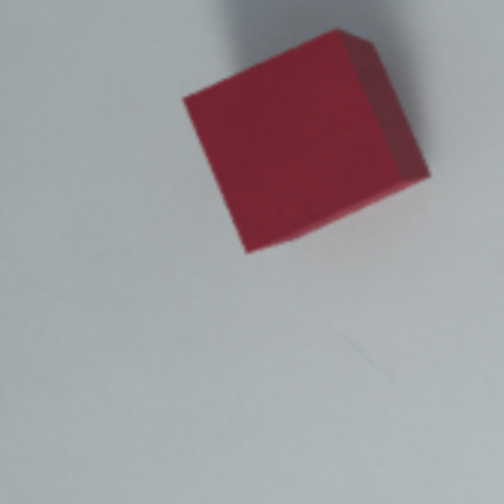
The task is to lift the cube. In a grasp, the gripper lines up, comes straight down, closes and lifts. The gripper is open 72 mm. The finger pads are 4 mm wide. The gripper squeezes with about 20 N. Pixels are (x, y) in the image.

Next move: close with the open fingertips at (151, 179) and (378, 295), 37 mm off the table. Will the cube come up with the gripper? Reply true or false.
false
